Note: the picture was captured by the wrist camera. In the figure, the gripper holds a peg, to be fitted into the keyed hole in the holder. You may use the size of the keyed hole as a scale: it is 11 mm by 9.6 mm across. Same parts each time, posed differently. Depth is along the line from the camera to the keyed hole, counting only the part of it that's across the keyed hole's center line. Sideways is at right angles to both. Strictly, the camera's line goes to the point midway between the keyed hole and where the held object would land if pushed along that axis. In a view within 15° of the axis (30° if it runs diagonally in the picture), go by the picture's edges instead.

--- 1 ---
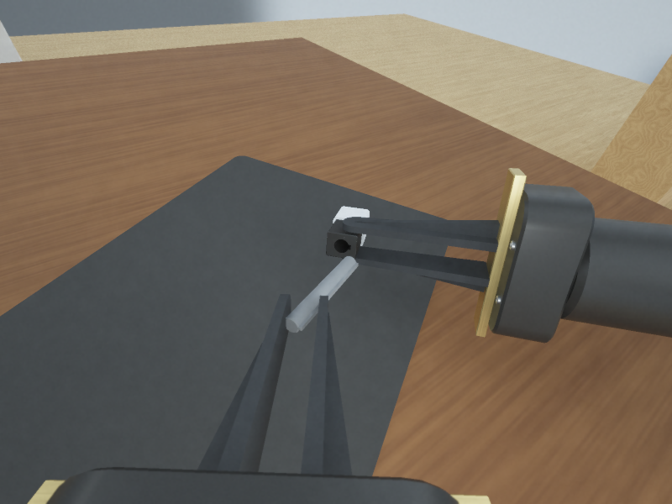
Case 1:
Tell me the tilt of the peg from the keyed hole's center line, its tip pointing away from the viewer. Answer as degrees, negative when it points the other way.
-7.2
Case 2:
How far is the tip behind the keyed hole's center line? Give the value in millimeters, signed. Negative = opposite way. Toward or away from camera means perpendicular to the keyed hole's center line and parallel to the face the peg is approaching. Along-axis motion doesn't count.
1.8
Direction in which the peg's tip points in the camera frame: [0.45, -0.42, 0.79]

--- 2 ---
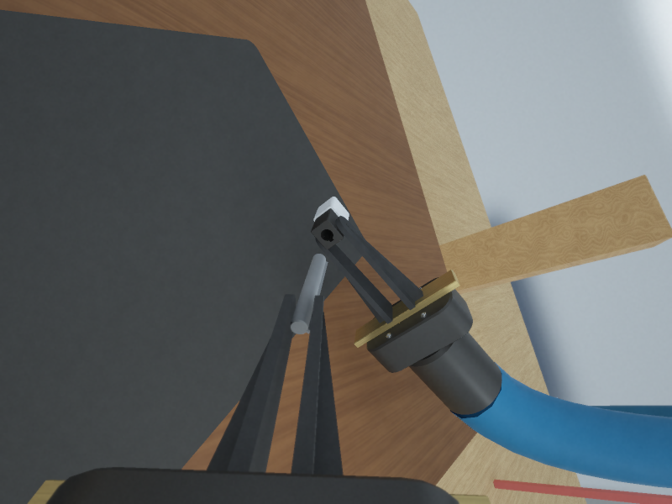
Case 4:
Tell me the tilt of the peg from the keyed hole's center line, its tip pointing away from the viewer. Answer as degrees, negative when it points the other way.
0.4
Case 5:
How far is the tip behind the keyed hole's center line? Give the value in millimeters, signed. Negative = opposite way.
-3.6
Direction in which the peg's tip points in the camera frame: [0.10, -0.45, 0.89]

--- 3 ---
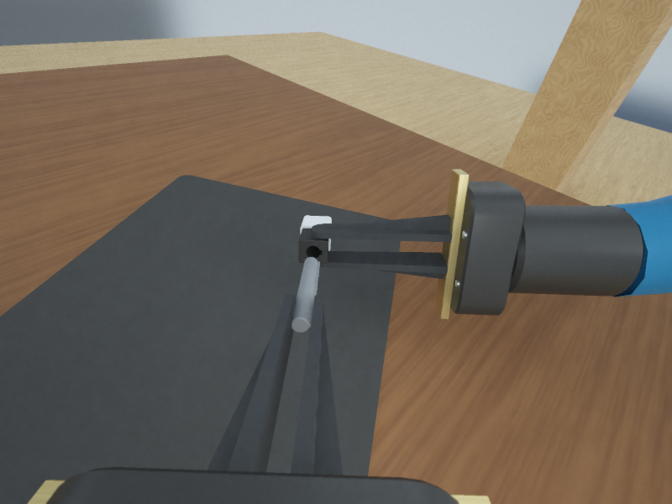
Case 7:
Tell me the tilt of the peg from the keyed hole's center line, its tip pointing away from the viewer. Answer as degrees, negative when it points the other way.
0.0
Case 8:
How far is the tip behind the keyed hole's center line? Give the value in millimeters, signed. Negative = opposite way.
0.0
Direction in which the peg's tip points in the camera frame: [0.01, -0.40, 0.92]

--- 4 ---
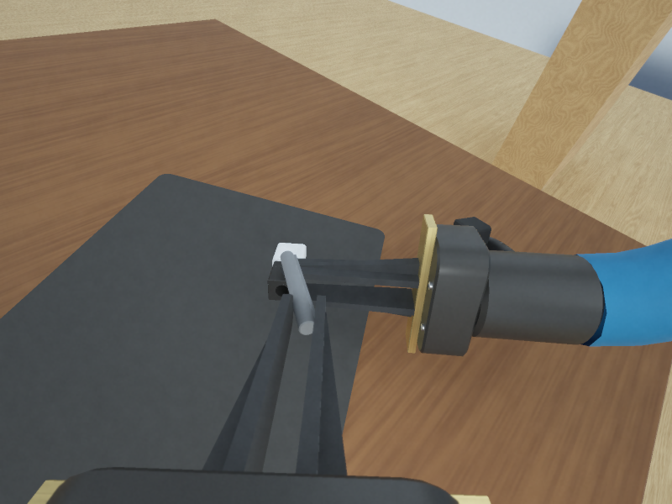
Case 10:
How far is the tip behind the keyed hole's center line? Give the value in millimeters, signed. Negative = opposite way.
-31.5
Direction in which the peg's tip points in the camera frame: [-0.27, -0.49, 0.83]

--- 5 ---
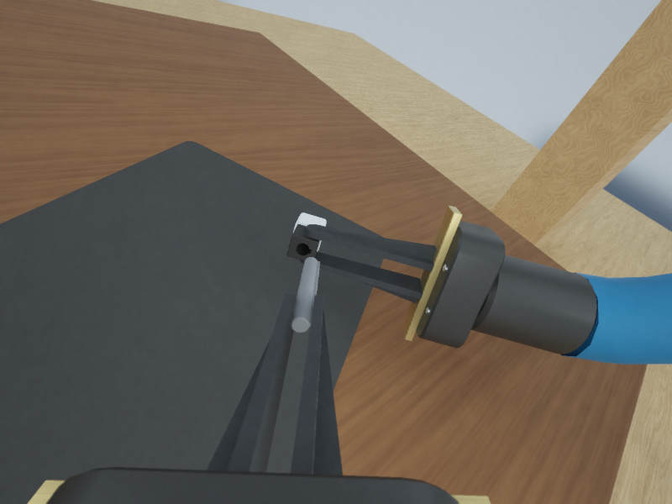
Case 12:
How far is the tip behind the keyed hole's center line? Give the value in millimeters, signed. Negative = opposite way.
-4.2
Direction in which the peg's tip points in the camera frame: [0.01, -0.40, 0.92]

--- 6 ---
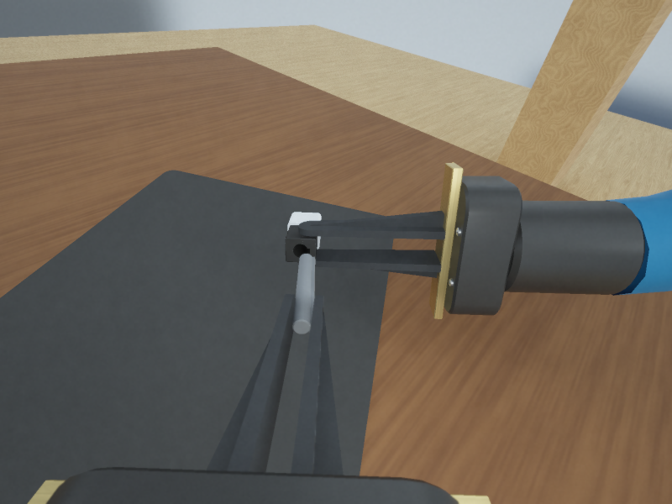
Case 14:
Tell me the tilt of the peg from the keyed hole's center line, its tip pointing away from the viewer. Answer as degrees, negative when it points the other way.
-1.8
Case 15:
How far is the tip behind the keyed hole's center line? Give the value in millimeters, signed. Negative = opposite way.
1.5
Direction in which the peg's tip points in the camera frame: [-0.05, -0.45, 0.89]

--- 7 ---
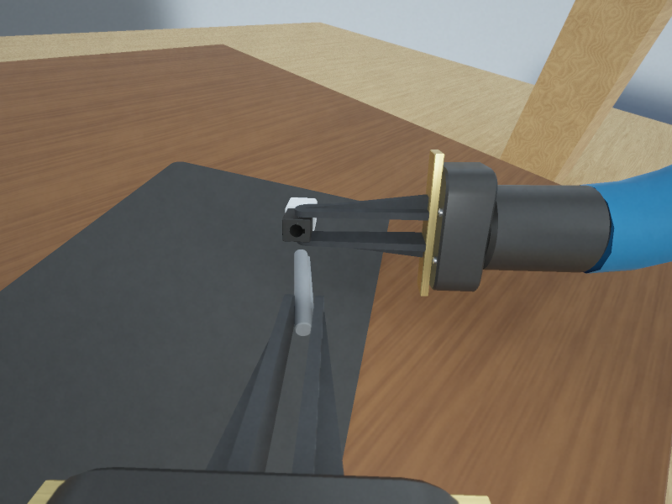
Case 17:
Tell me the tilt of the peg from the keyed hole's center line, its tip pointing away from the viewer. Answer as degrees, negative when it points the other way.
-3.9
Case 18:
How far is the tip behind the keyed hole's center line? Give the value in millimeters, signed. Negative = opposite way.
2.0
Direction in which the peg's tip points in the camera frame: [-0.11, -0.51, 0.85]

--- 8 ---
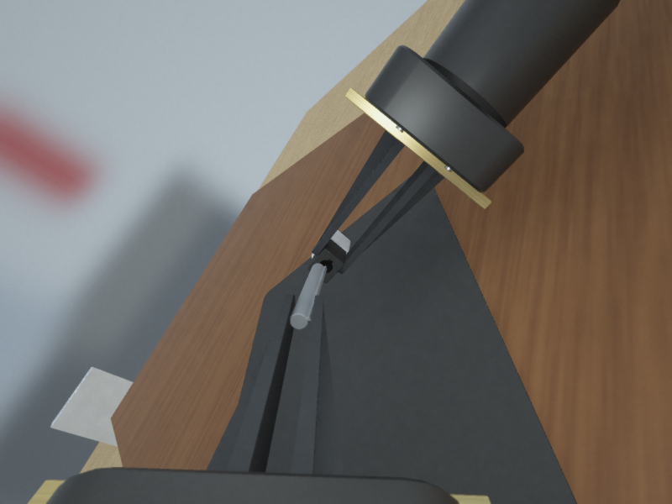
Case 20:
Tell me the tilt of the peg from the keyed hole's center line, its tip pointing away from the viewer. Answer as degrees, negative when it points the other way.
1.4
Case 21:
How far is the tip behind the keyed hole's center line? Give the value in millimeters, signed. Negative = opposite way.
-1.5
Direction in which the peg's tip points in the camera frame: [0.08, -0.31, 0.95]
